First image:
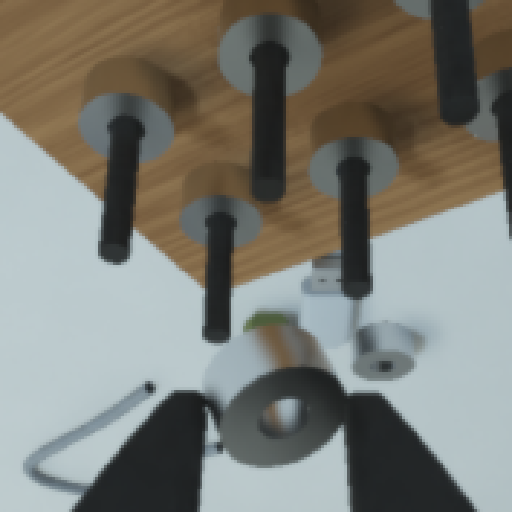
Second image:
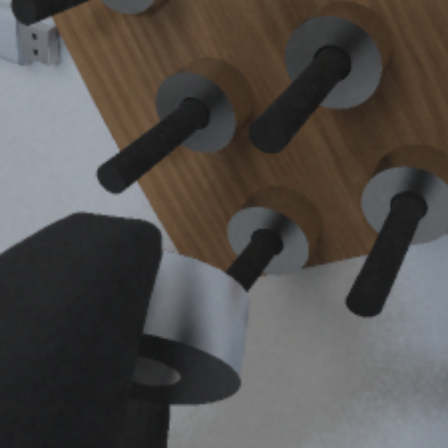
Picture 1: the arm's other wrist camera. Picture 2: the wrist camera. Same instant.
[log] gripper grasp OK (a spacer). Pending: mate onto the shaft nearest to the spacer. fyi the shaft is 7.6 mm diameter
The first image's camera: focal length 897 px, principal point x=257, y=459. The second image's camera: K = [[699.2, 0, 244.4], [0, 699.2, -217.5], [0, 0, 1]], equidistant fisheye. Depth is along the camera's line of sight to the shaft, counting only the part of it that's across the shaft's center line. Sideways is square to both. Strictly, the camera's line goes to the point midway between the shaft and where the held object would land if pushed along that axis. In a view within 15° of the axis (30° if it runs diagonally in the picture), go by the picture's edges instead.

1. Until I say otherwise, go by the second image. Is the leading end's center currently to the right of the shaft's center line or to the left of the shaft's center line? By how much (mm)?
4.2 mm right
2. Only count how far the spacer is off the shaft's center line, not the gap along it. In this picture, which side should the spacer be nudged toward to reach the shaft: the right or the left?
It should be nudged toward the left.
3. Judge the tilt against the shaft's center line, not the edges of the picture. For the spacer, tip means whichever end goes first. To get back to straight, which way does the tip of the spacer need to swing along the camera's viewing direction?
Away from the camera
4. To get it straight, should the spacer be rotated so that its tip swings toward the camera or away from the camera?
Away from the camera
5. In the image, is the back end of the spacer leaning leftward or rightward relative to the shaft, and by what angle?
Rightward, 26°
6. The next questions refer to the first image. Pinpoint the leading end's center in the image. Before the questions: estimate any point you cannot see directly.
x=264, y=376
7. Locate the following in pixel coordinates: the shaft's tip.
x=267, y=190
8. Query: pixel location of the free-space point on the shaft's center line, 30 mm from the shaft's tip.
x=266, y=312
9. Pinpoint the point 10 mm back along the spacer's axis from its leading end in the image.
x=281, y=412
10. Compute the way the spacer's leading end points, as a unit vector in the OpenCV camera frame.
[-0.28, -0.69, 0.66]
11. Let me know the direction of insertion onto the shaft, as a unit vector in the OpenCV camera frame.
[0.02, -0.91, 0.41]
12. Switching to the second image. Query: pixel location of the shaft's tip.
x=267, y=136
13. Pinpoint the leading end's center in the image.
x=157, y=293
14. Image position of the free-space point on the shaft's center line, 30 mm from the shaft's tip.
x=187, y=219
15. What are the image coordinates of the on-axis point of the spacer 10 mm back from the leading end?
x=143, y=357
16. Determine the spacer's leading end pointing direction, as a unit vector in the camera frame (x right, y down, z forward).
[0.09, -0.32, 0.94]
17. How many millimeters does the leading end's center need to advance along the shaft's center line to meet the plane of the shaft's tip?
46.9 mm
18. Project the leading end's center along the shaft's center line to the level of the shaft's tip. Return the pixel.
x=293, y=141
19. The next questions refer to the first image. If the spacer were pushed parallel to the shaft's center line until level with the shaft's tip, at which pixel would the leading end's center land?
x=267, y=173
